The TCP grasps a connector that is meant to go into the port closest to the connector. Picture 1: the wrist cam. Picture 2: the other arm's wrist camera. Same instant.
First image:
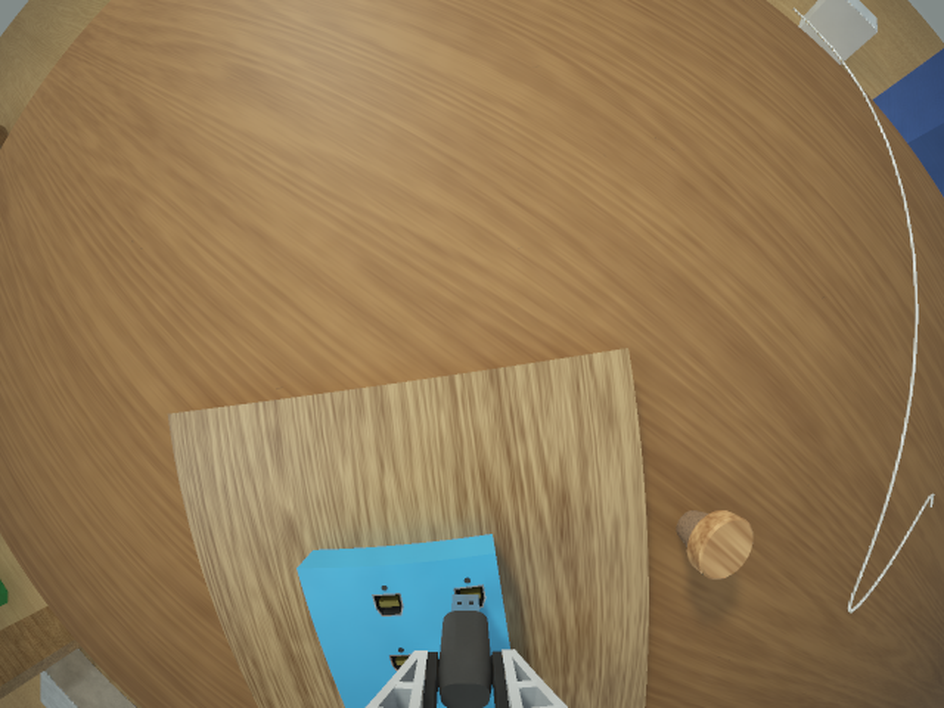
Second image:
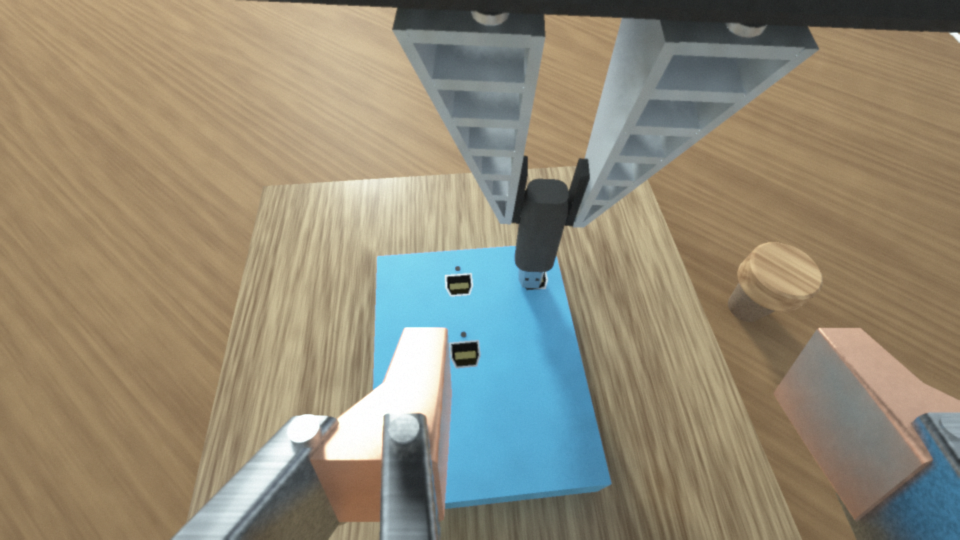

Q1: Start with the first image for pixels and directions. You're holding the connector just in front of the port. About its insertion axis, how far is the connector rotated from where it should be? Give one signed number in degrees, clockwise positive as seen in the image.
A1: +8.3°
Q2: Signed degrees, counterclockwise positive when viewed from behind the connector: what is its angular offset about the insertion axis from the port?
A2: -8.3
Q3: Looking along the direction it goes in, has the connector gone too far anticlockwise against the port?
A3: No
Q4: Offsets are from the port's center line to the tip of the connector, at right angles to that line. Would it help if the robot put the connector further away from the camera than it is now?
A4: No
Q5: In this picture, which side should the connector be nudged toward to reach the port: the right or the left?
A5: It should be nudged toward the right.
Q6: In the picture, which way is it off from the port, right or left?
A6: left
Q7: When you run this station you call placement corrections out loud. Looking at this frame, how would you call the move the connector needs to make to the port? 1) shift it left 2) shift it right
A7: 2
